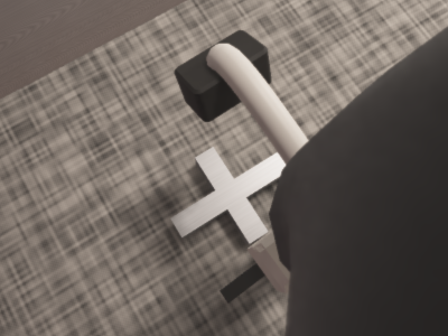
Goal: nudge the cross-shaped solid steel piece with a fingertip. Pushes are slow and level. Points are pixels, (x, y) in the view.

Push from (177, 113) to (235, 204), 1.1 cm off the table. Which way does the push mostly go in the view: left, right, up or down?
down

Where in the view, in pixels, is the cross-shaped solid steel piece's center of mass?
(230, 196)

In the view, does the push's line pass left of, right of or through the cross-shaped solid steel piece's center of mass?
Through it

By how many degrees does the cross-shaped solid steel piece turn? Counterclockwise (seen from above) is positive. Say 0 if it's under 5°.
0
